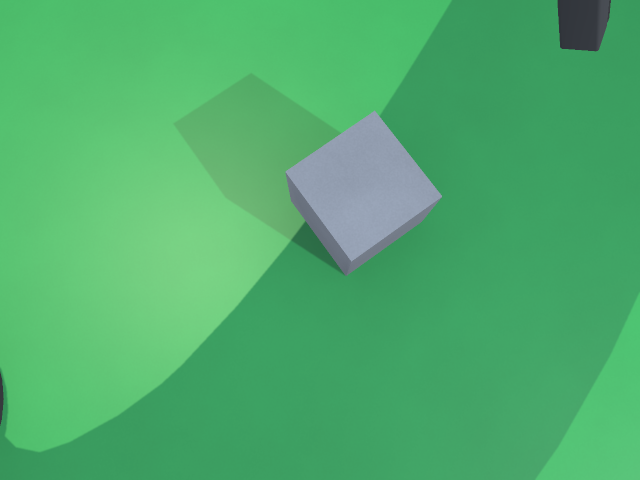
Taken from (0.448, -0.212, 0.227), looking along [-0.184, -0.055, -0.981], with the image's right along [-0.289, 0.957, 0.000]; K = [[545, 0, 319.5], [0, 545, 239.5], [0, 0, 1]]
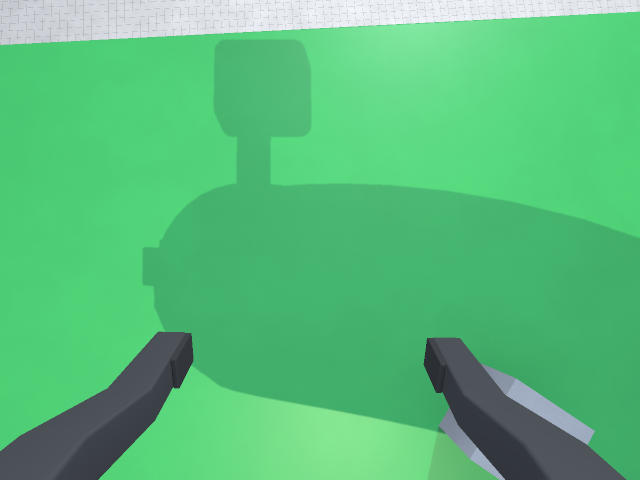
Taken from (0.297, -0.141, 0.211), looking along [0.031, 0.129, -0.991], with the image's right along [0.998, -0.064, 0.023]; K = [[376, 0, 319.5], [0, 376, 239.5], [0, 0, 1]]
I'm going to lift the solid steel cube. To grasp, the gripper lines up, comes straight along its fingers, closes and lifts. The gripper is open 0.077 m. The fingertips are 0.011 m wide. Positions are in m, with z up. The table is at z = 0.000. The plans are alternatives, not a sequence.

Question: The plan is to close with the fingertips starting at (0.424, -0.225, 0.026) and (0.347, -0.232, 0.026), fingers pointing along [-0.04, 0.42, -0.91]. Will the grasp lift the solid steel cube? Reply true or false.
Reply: false

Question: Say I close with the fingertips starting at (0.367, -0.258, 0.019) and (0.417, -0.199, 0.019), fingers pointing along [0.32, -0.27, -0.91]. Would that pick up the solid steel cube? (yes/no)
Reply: yes

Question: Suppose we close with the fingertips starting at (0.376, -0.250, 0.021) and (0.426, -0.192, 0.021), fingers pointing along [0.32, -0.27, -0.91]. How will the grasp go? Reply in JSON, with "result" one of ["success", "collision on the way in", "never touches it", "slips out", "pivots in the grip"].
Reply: {"result": "success"}

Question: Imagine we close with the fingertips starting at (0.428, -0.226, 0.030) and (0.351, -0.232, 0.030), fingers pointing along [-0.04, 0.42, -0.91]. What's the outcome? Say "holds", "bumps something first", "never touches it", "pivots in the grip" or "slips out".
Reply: slips out

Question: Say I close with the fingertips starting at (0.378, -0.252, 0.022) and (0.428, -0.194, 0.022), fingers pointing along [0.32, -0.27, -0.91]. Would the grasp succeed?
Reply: Yes.

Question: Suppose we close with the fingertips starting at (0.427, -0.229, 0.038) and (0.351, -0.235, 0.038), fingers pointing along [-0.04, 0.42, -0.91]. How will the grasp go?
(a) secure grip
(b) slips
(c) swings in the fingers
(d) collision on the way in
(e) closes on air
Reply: b

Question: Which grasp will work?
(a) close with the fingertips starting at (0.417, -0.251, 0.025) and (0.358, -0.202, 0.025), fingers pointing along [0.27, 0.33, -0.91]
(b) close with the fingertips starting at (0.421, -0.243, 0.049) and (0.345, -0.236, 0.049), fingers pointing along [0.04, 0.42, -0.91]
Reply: (a)

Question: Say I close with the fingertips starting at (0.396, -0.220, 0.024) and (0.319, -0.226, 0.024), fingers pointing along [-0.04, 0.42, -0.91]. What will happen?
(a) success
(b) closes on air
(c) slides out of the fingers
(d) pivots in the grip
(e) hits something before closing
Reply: e

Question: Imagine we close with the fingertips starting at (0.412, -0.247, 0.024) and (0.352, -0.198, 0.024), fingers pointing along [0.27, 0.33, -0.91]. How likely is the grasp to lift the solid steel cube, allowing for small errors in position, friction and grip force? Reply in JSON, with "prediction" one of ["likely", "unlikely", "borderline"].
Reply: {"prediction": "likely"}

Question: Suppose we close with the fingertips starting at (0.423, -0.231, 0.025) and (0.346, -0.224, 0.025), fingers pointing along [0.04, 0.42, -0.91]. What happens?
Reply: It slips out as the fingers close.
